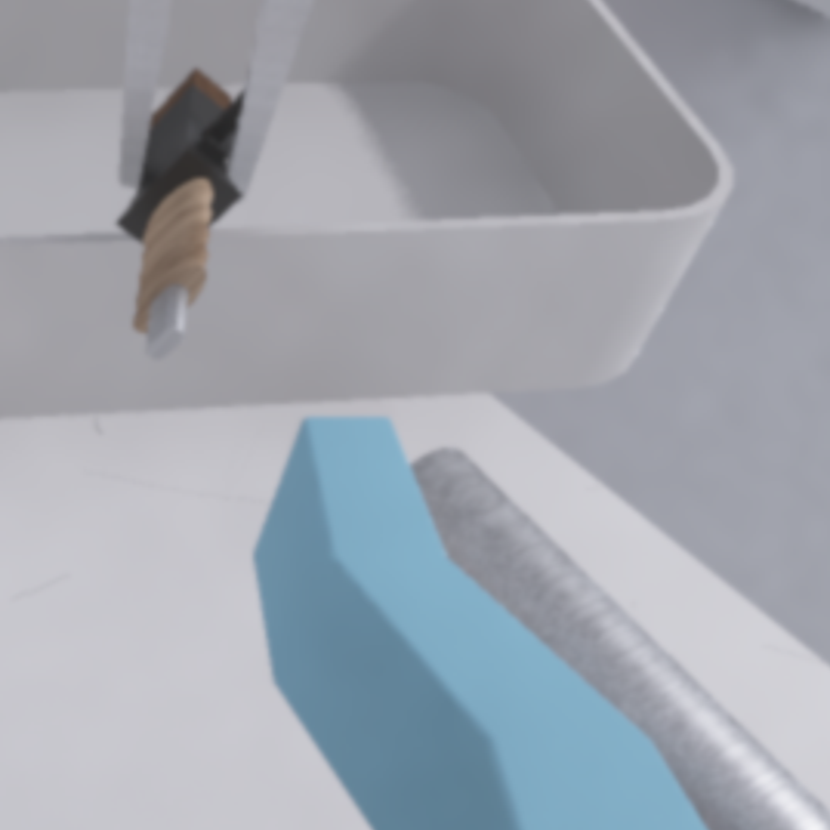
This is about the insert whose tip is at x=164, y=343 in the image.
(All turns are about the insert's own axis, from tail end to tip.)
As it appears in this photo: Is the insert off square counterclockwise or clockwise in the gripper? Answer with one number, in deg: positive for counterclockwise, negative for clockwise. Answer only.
-32
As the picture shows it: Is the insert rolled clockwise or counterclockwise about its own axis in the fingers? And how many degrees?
clockwise, 32 deg
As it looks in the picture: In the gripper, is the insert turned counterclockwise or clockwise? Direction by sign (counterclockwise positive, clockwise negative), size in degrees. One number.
-32
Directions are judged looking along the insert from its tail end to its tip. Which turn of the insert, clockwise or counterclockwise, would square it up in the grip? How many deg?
clockwise, 32 deg
